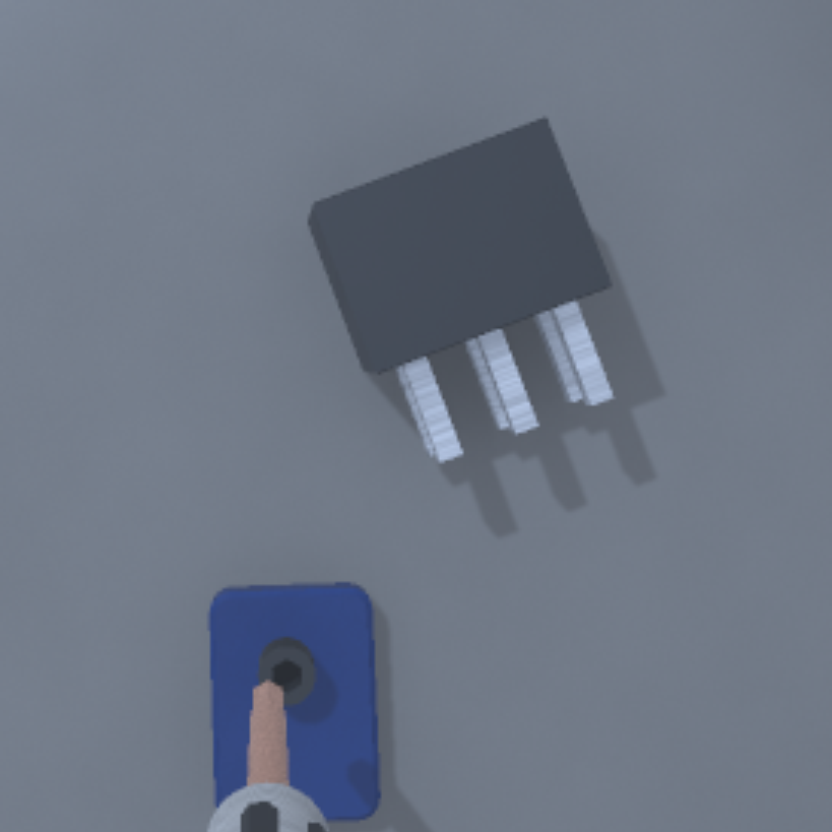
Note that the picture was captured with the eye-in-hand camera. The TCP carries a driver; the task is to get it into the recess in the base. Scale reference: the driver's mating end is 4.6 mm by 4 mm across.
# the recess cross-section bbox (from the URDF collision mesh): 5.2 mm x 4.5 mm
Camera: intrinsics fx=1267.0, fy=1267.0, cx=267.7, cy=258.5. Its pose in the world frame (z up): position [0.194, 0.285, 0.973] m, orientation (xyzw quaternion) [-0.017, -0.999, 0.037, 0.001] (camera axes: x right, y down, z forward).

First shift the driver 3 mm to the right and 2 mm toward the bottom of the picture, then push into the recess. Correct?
Yes. It's already straight, so go ahead.
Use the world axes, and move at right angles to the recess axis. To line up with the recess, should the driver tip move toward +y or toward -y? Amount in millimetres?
+y, 2 mm
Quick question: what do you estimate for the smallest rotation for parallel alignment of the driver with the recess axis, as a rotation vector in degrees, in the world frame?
[0, 0, 0]
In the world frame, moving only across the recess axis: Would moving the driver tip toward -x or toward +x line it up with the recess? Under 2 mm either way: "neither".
-x
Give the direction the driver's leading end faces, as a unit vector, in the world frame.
[0.00, 0.00, -1.00]
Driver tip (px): (268, 696)
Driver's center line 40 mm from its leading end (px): (268, 798)
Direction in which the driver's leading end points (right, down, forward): [0.00, 0.07, 1.00]
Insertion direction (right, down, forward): [0.00, 0.07, 1.00]
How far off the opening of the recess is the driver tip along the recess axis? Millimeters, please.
Hard to tell from nearly end-on: roughly 16 to 37 mm. A look from the side would settle it.
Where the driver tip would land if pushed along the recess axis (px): (268, 663)
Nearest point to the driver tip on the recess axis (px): (288, 710)
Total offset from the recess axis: 3 mm
